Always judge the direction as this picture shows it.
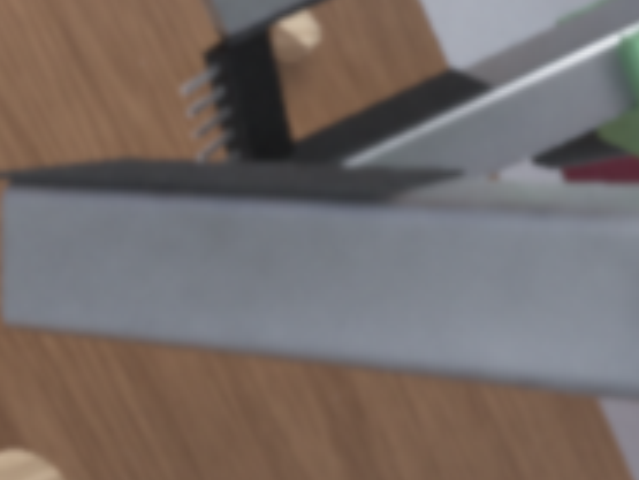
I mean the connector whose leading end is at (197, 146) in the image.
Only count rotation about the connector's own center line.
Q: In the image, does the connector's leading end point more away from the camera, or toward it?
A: toward
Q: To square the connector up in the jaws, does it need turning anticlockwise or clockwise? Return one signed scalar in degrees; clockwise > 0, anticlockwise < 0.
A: -14
